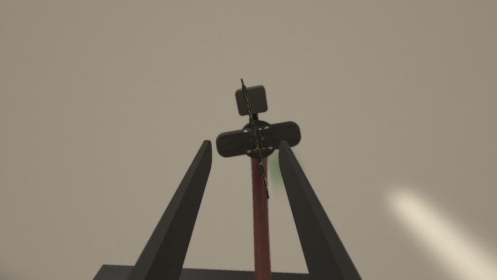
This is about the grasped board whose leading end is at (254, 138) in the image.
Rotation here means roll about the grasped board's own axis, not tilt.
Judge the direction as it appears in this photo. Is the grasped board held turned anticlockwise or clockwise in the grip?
anticlockwise
